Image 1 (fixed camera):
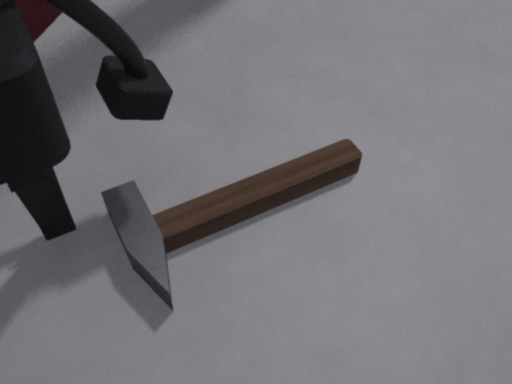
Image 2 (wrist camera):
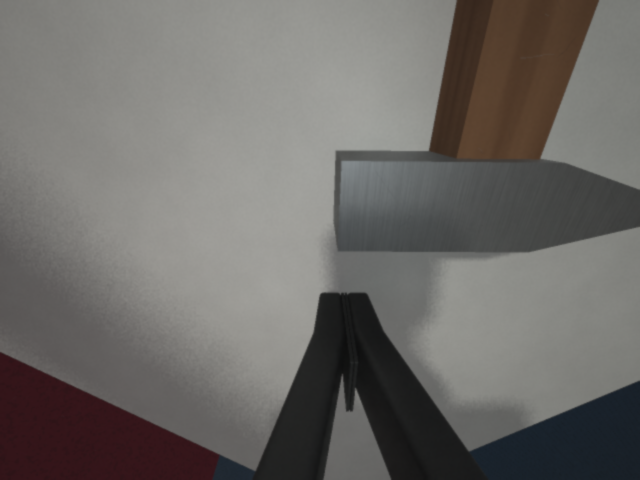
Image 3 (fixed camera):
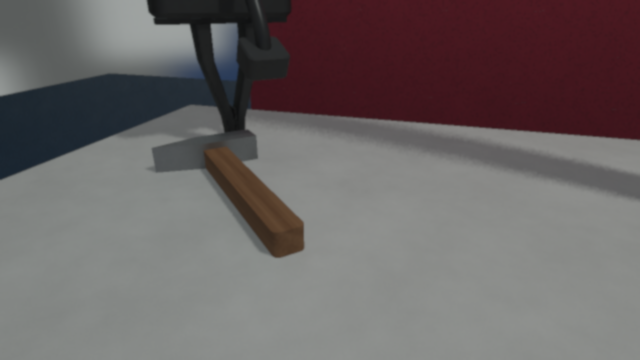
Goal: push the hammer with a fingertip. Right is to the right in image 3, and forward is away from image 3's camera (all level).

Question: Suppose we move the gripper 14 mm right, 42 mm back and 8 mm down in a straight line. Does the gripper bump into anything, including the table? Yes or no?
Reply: Yes
